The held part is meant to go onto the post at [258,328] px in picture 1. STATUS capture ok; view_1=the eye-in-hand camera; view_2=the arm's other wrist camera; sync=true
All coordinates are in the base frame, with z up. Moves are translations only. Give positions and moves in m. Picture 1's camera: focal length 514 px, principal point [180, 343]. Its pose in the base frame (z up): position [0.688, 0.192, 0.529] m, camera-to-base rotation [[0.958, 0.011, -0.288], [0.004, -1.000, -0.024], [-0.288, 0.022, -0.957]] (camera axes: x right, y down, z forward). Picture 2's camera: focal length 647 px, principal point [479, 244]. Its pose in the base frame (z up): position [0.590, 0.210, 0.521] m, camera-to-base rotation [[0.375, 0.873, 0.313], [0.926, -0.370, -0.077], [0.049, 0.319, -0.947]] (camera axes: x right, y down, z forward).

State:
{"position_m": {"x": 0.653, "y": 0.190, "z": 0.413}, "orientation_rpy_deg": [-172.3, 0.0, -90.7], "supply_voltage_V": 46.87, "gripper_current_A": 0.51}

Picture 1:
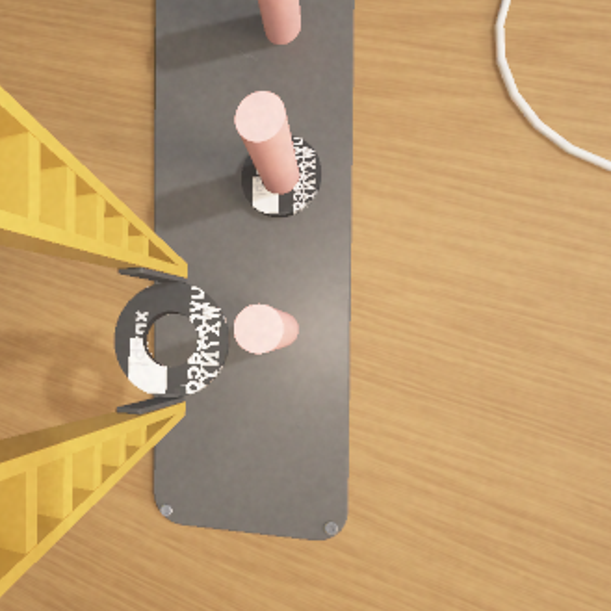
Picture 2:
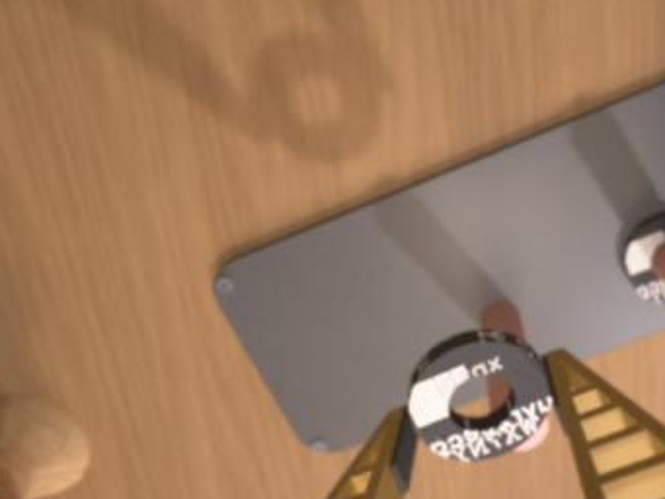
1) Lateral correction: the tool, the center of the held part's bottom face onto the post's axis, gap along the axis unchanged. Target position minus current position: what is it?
{"x": 0.018, "y": 0.003, "z": 0.000}
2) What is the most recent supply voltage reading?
46.87 V
